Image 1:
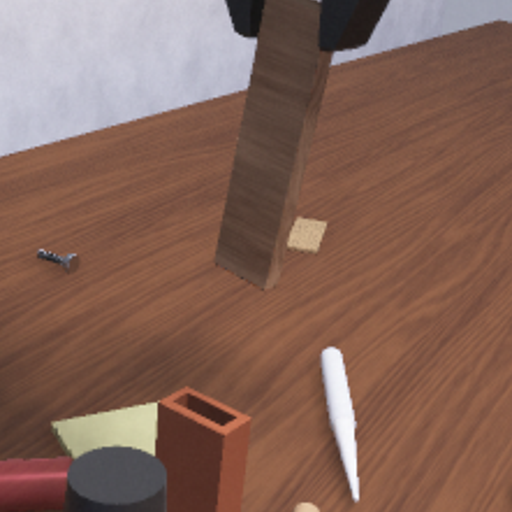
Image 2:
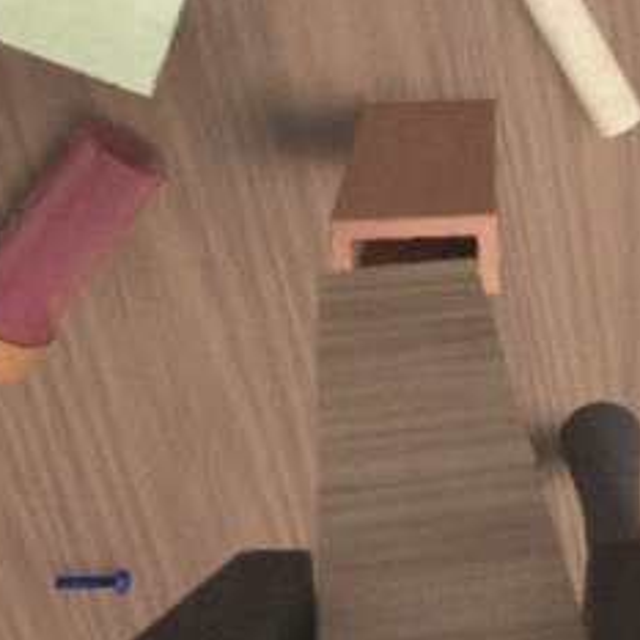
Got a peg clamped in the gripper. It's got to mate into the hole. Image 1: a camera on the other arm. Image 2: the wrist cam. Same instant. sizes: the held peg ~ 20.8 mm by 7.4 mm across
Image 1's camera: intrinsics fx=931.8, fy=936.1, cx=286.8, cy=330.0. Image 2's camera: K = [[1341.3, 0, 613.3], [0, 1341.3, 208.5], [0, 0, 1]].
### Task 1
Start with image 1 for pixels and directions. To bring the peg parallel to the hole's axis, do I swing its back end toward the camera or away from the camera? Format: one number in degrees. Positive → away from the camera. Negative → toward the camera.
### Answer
+4
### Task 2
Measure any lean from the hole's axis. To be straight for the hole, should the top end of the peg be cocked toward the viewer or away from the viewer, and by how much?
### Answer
Away from the viewer, 4°
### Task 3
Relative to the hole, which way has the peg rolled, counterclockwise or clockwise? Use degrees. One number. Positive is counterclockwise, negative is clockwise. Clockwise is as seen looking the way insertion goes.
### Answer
0
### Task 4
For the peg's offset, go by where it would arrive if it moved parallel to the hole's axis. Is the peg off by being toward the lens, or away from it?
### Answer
Away from the lens, 10.3 mm.
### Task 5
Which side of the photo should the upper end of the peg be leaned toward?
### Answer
The left.
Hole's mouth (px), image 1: (204, 409)
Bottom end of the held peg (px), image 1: (245, 275)
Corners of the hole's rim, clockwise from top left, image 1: (172, 401), (187, 392), (237, 417), (222, 426)
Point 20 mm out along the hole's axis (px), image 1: (209, 354)
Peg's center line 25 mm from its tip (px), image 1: (260, 203)
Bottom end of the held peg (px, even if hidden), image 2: (398, 286)
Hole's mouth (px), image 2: (415, 258)
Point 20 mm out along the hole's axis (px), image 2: (408, 307)
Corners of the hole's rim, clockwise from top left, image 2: (349, 239), (478, 234), (480, 277), (352, 282)
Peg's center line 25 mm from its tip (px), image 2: (410, 370)
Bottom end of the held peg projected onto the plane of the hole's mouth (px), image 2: (416, 182)
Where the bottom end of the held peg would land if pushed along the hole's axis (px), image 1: (232, 395)
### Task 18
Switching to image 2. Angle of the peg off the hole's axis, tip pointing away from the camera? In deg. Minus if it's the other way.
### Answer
+1
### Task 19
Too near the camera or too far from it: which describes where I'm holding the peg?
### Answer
Too near the camera.
